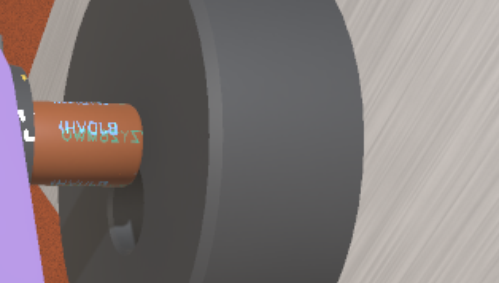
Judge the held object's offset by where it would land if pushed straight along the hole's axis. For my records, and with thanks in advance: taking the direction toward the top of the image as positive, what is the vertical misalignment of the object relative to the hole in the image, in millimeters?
+8.3 mm
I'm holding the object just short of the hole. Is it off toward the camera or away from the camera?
It's off toward the camera.
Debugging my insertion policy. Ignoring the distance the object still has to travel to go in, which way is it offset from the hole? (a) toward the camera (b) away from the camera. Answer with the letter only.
a
